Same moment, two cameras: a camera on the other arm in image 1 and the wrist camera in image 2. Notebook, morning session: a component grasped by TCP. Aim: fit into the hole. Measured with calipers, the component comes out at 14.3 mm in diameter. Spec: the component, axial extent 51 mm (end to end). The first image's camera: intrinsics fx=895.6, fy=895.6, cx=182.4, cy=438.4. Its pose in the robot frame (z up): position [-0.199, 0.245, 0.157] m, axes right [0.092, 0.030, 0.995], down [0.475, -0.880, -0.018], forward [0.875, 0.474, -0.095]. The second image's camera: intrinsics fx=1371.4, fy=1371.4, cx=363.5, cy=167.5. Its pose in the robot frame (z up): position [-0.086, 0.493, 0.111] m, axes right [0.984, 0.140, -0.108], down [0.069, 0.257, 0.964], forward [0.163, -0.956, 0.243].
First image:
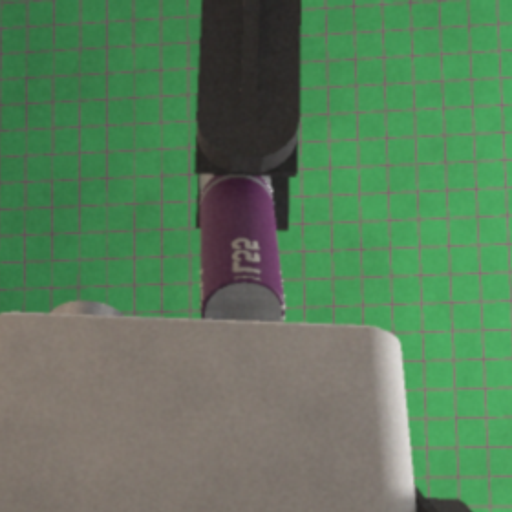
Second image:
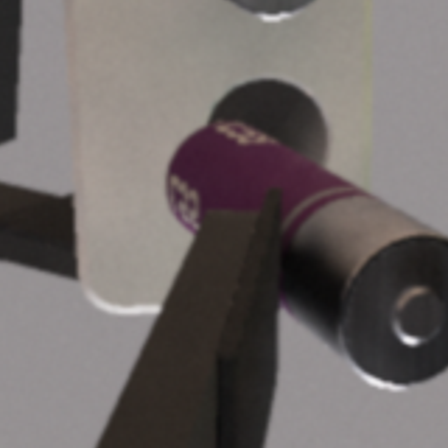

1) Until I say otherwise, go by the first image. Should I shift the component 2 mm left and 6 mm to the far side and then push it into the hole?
Not yet. Tilt the component's rear end 2 deg right and 17 deg to the near side, pivoting on its tip. Then make that move, and slide it straight in.
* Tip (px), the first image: (243, 314)
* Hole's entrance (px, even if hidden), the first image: (232, 403)
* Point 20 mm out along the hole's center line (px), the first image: (233, 306)
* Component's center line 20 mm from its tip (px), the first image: (239, 249)
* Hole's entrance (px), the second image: (266, 140)
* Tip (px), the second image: (222, 179)
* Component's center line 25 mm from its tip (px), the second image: (303, 235)
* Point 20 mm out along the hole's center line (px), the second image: (279, 182)
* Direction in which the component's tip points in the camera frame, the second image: [-0.43, -0.22, 0.88]
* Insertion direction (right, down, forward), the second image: [-0.14, -0.26, 0.95]
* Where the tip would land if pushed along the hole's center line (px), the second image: (217, 151)
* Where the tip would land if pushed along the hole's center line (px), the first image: (242, 383)
